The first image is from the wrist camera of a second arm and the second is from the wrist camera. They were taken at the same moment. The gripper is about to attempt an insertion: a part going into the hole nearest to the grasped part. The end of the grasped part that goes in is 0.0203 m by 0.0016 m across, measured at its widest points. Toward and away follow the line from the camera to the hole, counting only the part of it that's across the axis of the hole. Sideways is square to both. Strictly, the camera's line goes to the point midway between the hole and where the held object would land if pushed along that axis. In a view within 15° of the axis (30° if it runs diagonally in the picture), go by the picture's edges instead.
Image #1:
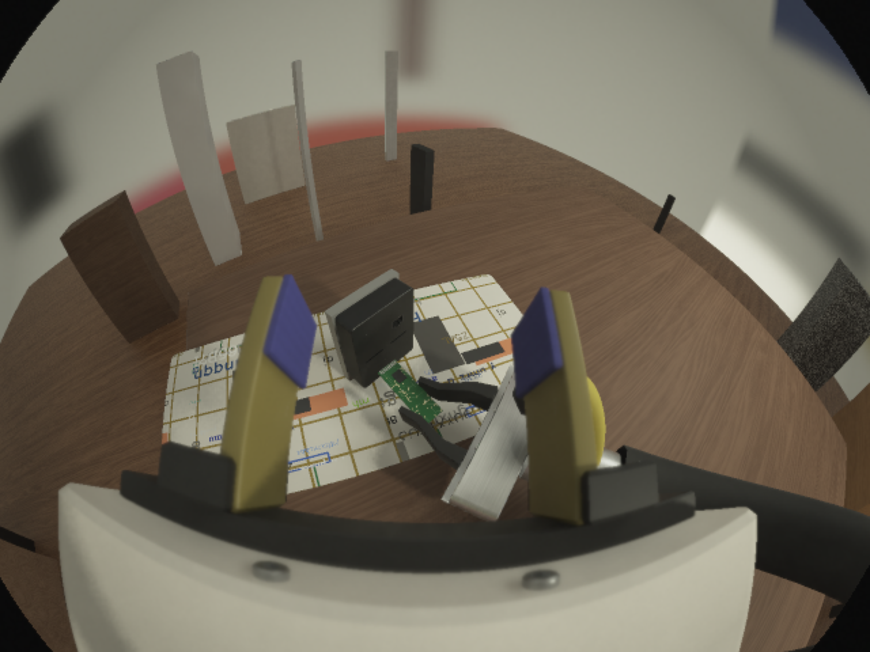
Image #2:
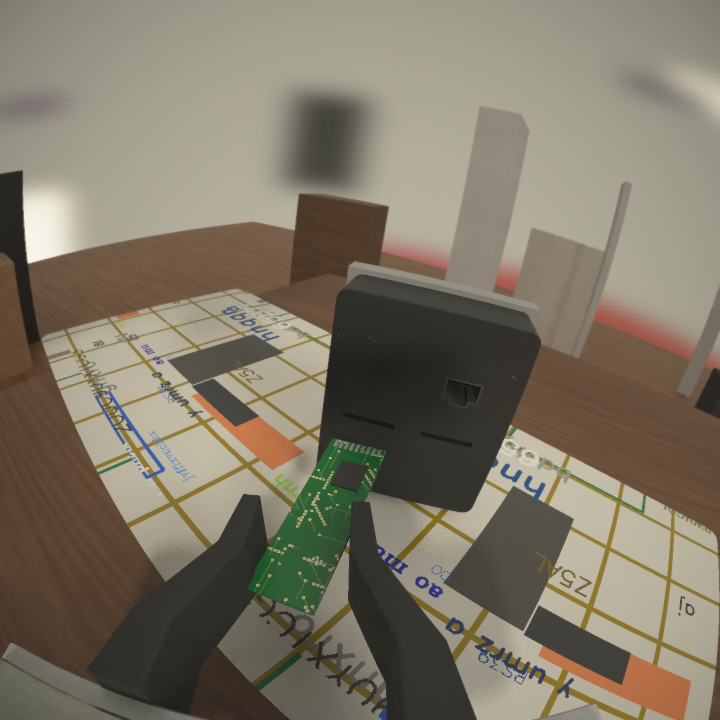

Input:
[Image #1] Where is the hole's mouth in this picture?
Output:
[374, 356]
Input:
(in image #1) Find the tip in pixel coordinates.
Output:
[386, 366]
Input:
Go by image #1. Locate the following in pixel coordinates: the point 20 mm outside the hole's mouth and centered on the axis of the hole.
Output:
[389, 368]
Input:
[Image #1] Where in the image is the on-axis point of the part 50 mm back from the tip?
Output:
[423, 406]
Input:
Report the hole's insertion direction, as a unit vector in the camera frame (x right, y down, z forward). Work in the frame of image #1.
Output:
[-0.75, -0.52, 0.41]
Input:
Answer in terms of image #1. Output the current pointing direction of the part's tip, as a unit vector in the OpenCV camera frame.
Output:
[-0.67, -0.65, 0.35]
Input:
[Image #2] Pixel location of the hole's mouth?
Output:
[368, 420]
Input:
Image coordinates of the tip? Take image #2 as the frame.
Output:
[359, 445]
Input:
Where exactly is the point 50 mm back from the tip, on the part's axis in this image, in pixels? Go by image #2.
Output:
[299, 562]
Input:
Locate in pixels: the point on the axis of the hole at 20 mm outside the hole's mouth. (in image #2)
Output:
[356, 451]
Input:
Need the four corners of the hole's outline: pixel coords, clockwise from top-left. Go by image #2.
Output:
[343, 411], [394, 425], [393, 429], [342, 416]
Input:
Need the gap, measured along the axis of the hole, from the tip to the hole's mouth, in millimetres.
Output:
16.3 mm
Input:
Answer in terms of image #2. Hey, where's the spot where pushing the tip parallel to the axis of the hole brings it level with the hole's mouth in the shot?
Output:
[368, 420]
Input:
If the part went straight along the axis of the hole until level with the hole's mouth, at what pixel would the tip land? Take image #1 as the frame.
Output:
[374, 356]
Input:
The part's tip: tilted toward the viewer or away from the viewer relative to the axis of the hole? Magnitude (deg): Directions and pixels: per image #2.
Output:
toward, 8 deg
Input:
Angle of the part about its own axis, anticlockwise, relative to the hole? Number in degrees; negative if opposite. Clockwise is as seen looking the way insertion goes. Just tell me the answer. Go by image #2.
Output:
+7
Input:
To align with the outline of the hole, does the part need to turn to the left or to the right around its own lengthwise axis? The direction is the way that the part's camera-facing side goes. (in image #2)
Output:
right
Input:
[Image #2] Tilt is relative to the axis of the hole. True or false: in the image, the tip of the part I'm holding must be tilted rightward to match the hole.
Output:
False
